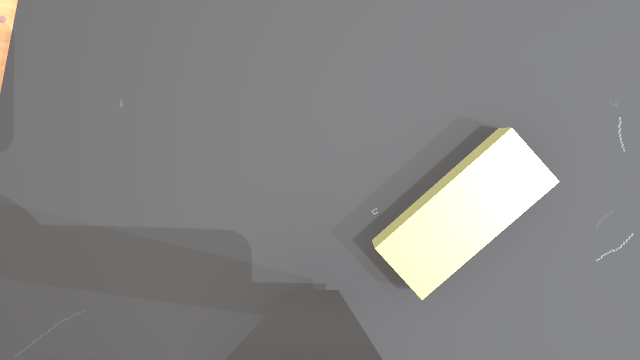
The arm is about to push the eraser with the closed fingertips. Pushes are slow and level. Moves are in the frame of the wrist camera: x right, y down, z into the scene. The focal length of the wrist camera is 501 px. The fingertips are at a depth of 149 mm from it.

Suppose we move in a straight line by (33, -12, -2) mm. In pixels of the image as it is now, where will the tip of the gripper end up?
(424, 268)

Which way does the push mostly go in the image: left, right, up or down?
right

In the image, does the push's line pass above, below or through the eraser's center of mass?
Below it

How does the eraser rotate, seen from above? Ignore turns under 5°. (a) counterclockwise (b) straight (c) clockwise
a

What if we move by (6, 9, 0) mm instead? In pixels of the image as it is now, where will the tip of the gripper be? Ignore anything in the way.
(334, 338)

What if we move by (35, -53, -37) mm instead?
(468, 111)

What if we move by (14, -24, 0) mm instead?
(360, 225)
